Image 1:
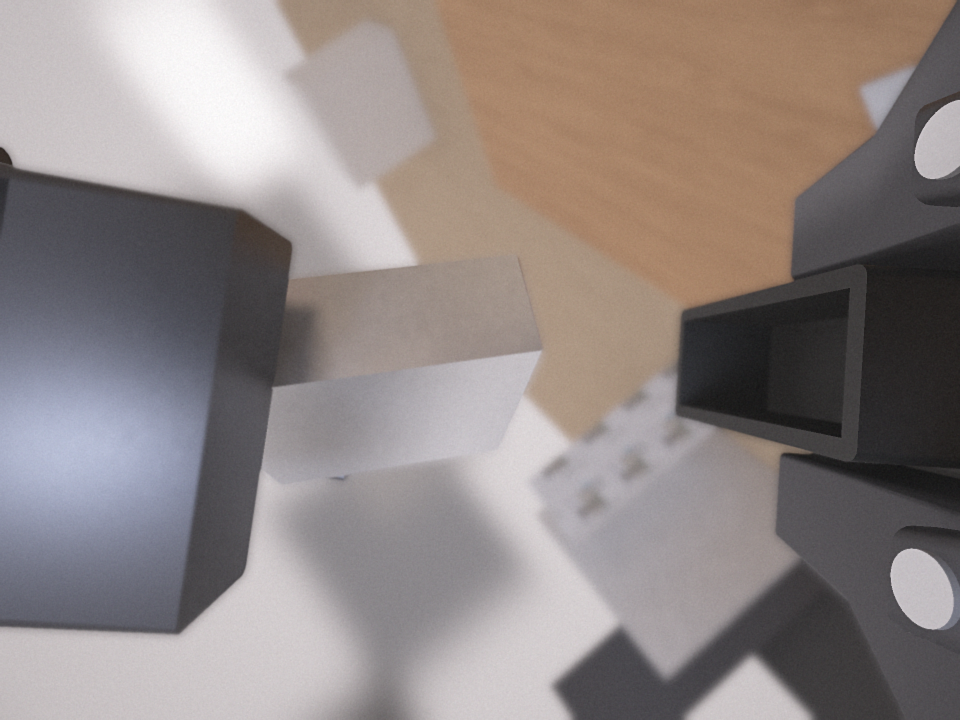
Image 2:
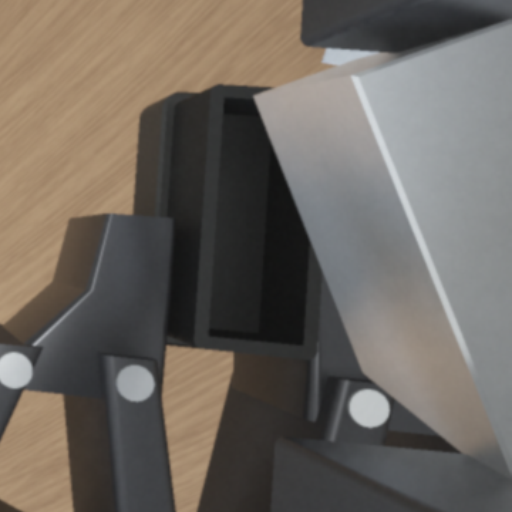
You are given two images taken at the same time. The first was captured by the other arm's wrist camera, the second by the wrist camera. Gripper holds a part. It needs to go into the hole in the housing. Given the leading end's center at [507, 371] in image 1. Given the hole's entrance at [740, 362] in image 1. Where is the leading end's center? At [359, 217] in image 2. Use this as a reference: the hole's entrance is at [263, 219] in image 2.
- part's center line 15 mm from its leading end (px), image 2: [434, 238]
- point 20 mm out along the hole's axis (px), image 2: [361, 216]
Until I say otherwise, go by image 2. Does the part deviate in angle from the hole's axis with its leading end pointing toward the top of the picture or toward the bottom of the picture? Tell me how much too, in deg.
7° up
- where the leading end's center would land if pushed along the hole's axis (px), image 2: [242, 221]
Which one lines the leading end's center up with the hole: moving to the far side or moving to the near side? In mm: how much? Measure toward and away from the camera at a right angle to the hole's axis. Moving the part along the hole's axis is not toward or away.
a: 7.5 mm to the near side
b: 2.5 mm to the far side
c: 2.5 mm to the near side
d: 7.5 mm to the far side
b
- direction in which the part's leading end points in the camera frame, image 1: [0.98, -0.13, 0.14]
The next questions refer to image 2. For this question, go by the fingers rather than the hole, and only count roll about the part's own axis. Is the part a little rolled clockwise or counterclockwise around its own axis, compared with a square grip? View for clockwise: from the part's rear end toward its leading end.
counterclockwise
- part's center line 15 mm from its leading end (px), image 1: [360, 392]
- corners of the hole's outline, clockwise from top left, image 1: [684, 320], [850, 287], [841, 437], [679, 405]
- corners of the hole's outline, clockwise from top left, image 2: [224, 97], [318, 103], [303, 345], [208, 336]
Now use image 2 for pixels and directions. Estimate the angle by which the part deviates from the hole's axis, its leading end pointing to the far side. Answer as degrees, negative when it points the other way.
13
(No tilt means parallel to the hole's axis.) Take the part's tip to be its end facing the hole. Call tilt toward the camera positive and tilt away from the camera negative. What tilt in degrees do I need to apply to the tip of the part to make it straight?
+13°
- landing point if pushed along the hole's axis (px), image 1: [741, 386]
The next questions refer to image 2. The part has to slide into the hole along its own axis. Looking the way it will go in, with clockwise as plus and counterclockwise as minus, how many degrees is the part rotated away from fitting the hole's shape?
-25°
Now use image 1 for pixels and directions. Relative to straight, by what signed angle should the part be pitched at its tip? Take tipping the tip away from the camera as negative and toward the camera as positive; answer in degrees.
+8°
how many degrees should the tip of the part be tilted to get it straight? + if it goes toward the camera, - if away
+8°
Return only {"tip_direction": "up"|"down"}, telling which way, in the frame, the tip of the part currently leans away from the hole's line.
{"tip_direction": "up"}
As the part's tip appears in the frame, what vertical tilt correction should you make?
Tip tilted down
